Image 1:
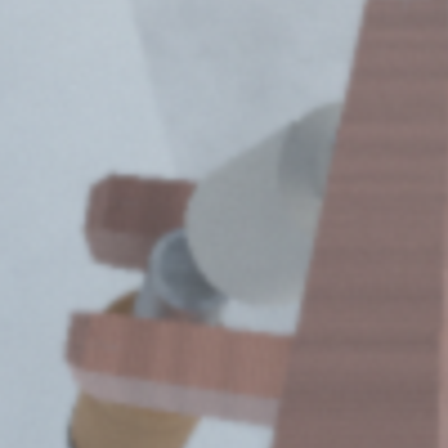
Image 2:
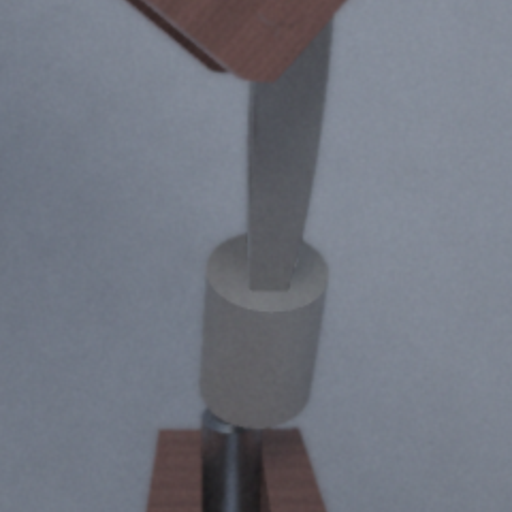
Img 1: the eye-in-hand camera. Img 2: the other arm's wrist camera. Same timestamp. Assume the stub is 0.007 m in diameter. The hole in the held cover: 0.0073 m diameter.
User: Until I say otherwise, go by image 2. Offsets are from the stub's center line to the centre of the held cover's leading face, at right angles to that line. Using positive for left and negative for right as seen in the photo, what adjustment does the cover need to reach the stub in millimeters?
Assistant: +2.4 mm
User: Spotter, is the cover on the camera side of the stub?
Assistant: Yes
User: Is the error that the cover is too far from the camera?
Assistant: No
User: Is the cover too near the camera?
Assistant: Yes
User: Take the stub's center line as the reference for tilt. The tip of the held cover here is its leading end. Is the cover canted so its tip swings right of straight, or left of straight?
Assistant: Left
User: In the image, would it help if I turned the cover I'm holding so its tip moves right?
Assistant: Yes
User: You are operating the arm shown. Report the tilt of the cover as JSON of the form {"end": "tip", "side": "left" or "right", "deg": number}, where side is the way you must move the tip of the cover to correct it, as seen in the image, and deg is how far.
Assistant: {"end": "tip", "side": "right", "deg": 3}
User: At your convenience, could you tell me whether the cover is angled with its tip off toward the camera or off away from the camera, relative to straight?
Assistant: Away
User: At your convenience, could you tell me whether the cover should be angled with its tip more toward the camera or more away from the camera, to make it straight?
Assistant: Toward
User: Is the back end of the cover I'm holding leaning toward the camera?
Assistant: Yes.
